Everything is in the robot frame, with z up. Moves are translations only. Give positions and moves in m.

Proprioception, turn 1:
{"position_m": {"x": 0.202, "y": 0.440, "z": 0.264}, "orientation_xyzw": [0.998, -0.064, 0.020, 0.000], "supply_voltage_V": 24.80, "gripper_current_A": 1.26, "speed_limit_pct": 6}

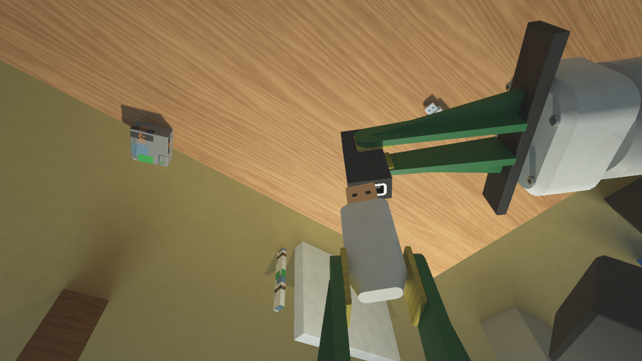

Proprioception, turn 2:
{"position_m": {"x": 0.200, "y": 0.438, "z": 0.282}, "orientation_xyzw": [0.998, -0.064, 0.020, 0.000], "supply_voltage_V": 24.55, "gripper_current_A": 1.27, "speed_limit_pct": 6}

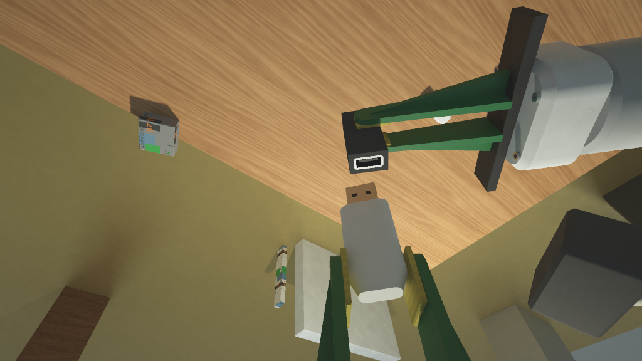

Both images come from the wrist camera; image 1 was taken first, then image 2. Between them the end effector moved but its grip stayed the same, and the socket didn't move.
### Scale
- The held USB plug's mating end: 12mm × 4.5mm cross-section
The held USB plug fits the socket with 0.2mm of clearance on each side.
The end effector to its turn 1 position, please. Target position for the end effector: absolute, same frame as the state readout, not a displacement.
{"x": 0.202, "y": 0.440, "z": 0.264}
